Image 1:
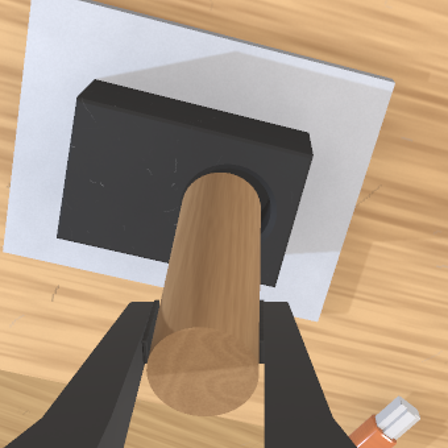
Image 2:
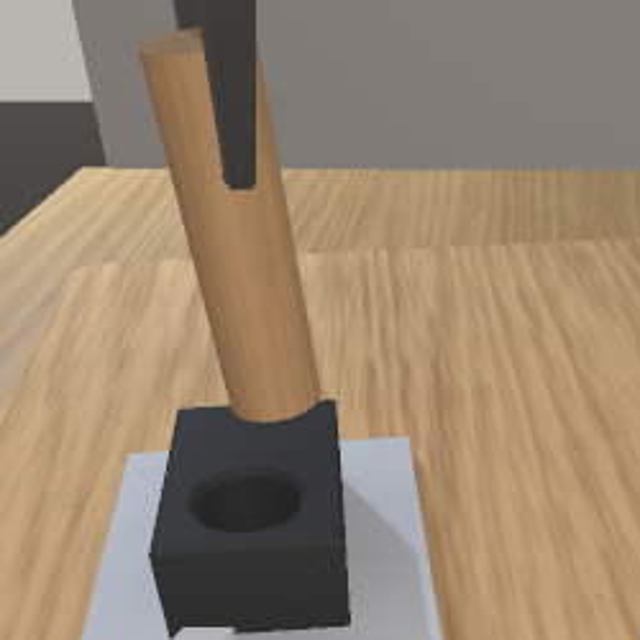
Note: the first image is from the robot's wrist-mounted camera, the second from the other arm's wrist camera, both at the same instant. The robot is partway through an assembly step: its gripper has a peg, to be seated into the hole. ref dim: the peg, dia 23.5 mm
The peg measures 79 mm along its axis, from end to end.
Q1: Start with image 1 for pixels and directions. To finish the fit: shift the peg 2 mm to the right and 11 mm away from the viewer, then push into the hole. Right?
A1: No. Swing the peg's tail end 5 deg toward the viewer, pivoting on its tip. Then make that move, and slide it straight in.
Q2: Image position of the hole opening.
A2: (228, 211)
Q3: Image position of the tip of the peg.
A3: (221, 208)
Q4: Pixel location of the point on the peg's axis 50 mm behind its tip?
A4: (211, 299)
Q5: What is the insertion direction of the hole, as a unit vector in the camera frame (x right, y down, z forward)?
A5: [0.00, -0.44, 0.90]
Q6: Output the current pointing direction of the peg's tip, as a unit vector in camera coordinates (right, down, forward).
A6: [0.00, -0.51, 0.86]
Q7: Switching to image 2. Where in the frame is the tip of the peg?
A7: (275, 398)
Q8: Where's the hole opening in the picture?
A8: (248, 498)
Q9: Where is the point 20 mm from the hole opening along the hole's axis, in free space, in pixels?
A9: (237, 432)
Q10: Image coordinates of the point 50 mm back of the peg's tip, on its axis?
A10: (230, 191)
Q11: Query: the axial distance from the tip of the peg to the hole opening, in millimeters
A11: 27 mm
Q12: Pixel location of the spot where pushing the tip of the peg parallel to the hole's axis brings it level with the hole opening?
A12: (287, 489)
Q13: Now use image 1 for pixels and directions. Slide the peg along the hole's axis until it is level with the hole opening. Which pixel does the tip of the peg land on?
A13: (225, 179)
